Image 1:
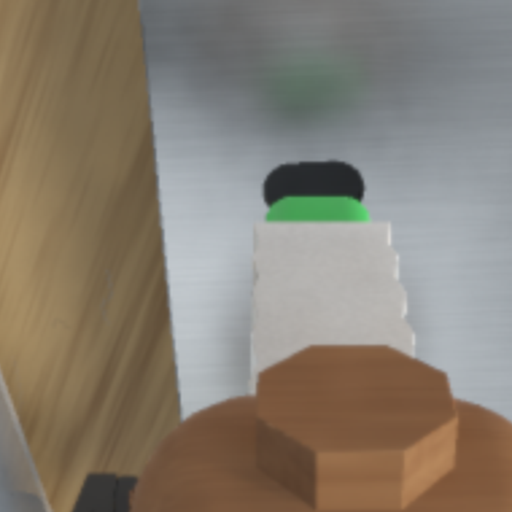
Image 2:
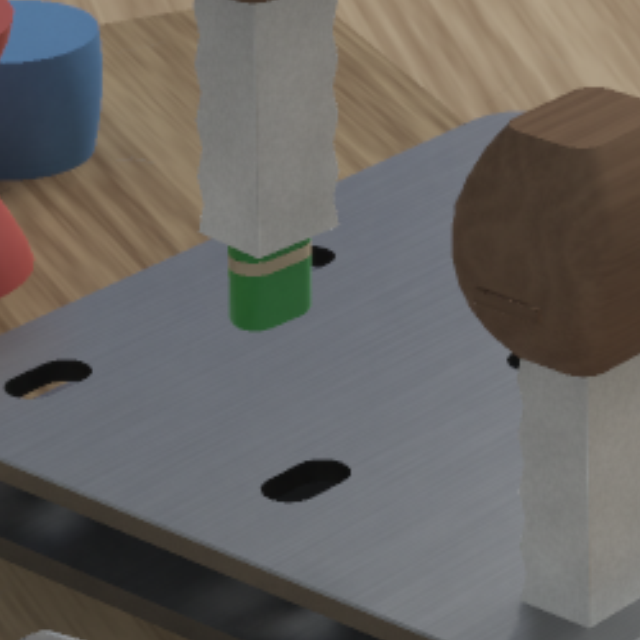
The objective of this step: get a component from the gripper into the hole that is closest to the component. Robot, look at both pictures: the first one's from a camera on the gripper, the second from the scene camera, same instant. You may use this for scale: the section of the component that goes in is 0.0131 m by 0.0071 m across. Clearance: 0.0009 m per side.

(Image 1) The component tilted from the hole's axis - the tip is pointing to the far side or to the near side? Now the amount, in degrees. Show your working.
If it were straight, the component would be seen about 23° from end-on
It's seen about 25° from end-on
Its back end leans 25 - 23 = 2° to the far side, so its tip points to the near side
Final answer: 2 deg to the near side

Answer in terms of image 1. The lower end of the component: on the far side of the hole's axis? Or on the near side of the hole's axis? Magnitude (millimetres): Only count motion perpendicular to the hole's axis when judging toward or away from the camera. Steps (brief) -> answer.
Image 1: tip at [317, 221], hole at [313, 190]
Image 2: tip at [270, 314], hole at [305, 480]
Let g be the gap along the axis, d the offset away from image 1's camera, and s the offset to the right in image 1
s ≈ 0.2 mm
In image 1 it looks 3.9 mm out along the axis: 0.36 g + 0.93 d = 3.9
In image 2 it looks 23.6 mm out along the axis: 0.89 g - 0.31 d + 0.34 s = 23.6
Solving: g = 24.6 mm, d = -5.3 mm
Final answer: 5.3 mm to the near side
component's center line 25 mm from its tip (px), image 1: [325, 320]
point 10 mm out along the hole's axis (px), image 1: [315, 216]
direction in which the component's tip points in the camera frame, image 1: [0.00, -0.48, 0.88]
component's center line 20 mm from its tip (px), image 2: [268, 184]
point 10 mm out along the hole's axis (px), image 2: [303, 417]
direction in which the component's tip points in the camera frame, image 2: [-0.03, 0.86, 0.50]
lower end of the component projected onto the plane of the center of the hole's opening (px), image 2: [278, 469]
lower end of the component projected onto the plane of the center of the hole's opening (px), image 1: [312, 154]

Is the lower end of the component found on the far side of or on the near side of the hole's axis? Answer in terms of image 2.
far side
